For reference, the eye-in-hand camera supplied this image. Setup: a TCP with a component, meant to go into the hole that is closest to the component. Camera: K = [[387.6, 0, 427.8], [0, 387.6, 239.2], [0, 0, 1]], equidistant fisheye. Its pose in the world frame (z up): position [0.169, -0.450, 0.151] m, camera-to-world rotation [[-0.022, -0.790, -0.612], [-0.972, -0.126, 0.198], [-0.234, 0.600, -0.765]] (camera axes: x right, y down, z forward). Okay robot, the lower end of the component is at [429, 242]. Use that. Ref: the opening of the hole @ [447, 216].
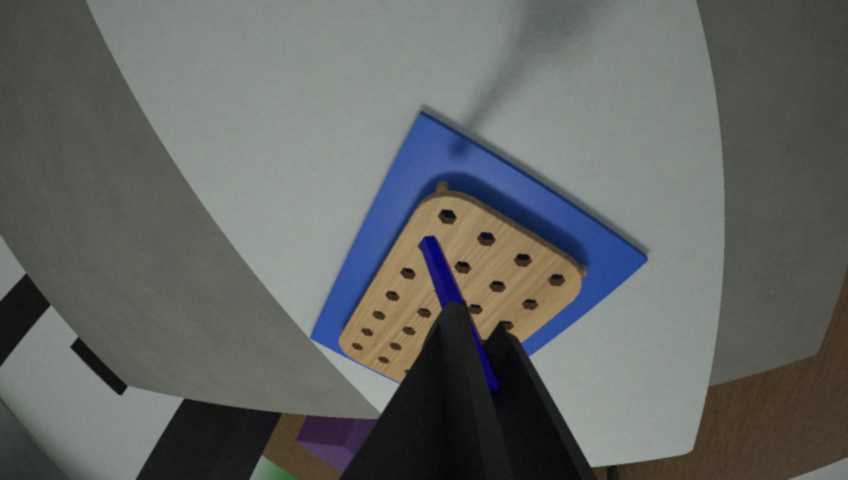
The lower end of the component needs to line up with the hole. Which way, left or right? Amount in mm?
3.4 mm right

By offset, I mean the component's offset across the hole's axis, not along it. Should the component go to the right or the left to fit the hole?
It should go to the right.

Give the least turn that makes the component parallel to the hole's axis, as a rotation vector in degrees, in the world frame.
[-24, -9, 0]

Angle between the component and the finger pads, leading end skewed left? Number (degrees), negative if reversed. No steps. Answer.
19.6

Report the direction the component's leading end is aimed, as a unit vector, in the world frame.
[-0.15, 0.41, -0.90]

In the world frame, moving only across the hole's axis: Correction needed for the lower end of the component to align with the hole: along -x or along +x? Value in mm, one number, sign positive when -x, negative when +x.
1.8

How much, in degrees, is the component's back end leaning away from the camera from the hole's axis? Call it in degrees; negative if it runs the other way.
-16.1

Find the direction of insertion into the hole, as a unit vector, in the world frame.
[0.00, 0.00, -1.00]

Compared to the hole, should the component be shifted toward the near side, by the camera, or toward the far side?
Toward the far side, 0.8 mm.

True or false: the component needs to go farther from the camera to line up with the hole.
True

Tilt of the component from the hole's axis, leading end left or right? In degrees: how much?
20.6° left

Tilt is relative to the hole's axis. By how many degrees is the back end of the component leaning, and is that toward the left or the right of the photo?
20.6°, toward the right.

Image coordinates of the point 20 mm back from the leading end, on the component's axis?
[439, 270]

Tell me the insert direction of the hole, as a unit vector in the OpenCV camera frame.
[0.23, -0.60, 0.77]

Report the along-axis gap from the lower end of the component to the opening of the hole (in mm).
21.7

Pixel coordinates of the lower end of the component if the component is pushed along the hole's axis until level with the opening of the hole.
[440, 212]

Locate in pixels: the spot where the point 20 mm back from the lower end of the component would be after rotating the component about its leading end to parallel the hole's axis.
[416, 277]
